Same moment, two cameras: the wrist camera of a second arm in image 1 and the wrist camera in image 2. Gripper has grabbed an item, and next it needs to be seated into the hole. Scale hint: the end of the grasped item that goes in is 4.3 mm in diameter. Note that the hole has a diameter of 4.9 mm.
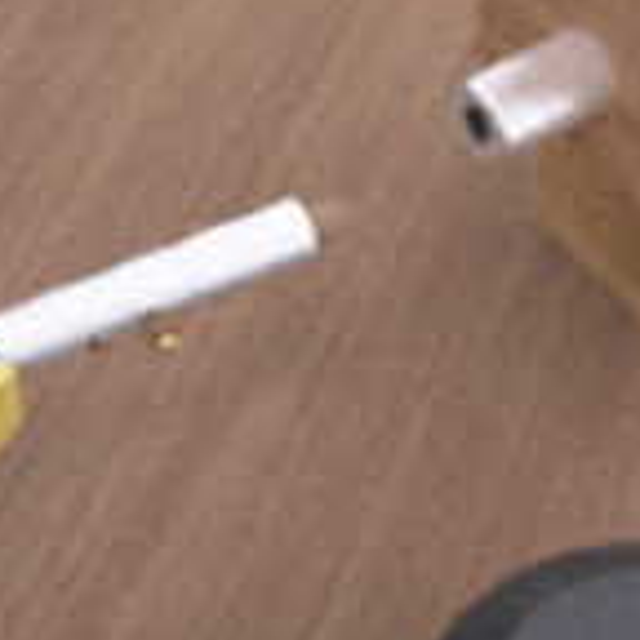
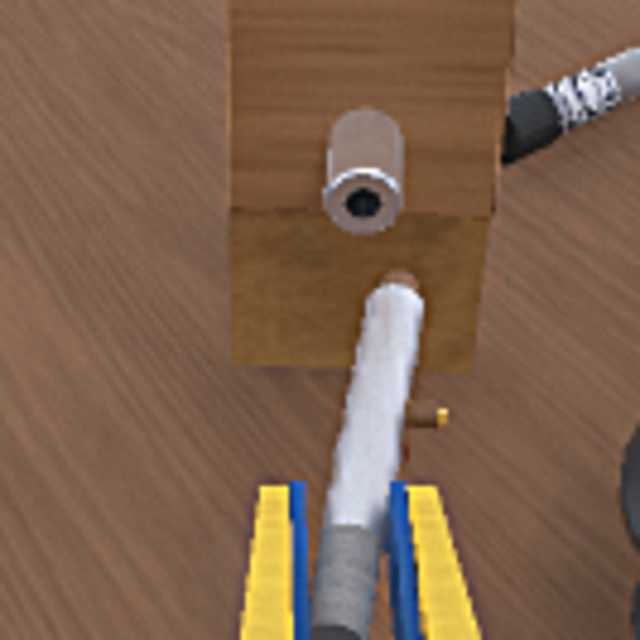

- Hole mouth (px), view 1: (476, 124)
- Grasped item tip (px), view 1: (341, 213)
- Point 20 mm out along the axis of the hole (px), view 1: (346, 191)
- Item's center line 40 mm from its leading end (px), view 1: (17, 342)
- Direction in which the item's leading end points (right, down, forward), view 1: [0.87, -0.37, 0.33]
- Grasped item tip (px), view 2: (399, 284)
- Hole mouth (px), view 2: (363, 204)
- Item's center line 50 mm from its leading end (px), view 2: (349, 555)
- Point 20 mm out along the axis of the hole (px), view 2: (361, 285)
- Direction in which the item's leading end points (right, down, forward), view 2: [0.17, -0.65, 0.74]
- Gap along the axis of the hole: 24.4 mm
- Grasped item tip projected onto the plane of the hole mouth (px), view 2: (398, 184)
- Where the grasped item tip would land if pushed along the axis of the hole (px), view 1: (505, 128)
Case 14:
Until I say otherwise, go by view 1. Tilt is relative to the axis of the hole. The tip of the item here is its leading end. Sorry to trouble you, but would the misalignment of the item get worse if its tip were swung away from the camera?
No
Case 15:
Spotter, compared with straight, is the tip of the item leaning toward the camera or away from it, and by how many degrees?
Toward the camera, 3°
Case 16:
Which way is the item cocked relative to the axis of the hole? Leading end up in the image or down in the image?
Down
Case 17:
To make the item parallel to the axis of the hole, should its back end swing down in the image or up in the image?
Down
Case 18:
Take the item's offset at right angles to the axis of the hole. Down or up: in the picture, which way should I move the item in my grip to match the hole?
up
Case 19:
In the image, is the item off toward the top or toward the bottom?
Bottom
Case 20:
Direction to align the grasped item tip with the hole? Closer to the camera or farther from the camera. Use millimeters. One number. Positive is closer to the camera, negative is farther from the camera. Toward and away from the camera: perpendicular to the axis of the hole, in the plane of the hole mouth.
-5.7
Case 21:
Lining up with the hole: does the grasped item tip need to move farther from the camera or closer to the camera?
Farther
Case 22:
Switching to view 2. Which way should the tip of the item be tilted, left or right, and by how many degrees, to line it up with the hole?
Left, 6 degrees
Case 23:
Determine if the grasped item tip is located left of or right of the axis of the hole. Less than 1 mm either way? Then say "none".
Right
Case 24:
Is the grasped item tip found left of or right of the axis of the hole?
Right
